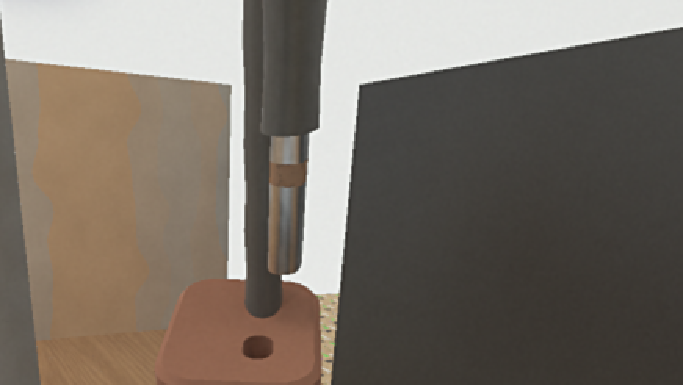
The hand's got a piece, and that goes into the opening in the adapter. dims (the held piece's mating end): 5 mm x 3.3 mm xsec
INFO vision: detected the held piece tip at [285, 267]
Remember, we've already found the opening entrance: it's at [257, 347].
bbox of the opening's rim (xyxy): [242, 335, 273, 359]
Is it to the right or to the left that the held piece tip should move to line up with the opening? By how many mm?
left, 3 mm
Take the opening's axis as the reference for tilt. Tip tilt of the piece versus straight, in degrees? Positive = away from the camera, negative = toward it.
-4.3°
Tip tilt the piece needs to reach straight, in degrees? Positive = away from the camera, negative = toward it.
+4.3°
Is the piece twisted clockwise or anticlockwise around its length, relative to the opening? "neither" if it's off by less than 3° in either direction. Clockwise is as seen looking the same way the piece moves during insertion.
clockwise
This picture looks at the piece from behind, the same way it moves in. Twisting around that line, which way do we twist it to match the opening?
Counterclockwise.
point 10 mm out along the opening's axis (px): [258, 272]
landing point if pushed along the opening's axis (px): [282, 349]
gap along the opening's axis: 11 mm
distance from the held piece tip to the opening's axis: 3 mm
